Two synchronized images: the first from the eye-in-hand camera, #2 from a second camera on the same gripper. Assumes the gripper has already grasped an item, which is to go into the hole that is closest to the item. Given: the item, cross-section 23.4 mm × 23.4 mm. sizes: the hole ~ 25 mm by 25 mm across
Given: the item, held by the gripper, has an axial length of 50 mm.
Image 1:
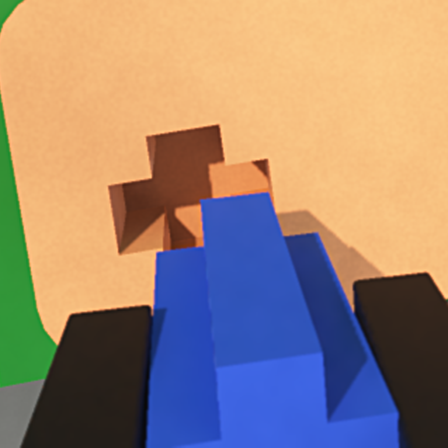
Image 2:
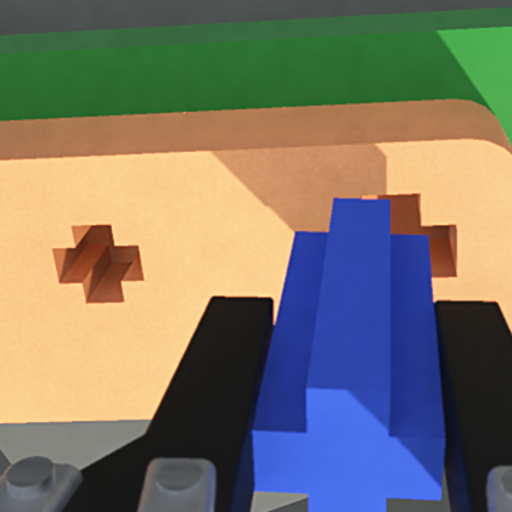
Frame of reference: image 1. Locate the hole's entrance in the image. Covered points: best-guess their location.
(194, 206)
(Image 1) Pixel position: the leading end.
(240, 275)
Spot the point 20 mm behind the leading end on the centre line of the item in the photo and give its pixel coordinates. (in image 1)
(251, 337)
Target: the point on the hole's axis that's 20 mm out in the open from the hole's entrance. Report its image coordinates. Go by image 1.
(194, 262)
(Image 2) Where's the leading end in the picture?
(360, 257)
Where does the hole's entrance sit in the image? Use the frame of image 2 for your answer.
(392, 253)
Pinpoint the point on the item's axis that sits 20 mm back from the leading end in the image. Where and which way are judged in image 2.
(356, 323)
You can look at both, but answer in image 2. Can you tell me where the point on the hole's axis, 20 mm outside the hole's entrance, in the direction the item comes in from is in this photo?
(395, 306)
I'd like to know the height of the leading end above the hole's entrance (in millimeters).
13.1
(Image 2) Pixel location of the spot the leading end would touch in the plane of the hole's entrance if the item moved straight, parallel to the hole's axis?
(361, 225)
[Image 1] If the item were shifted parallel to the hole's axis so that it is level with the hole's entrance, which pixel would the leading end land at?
(235, 237)
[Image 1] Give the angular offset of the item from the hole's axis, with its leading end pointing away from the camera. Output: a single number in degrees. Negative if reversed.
4
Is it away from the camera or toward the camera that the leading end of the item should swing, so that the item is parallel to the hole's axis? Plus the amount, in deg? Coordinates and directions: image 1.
4 degrees toward
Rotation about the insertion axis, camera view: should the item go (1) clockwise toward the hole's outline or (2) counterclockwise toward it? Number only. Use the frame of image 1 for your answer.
2
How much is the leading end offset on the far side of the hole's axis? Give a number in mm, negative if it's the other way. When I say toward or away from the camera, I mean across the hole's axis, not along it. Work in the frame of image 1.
5.8
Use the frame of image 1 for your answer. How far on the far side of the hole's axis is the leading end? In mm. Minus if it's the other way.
5.8
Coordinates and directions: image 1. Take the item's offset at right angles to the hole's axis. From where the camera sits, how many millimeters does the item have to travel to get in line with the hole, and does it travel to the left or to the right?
6.2 mm, to the left
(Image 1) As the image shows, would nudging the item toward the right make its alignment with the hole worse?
Yes
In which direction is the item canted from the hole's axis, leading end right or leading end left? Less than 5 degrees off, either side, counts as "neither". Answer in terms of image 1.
neither
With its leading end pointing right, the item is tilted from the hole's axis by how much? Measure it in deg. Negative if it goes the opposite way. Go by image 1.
-1
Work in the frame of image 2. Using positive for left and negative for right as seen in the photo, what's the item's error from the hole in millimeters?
+5.9 mm
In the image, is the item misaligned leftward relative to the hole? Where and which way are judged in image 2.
Yes
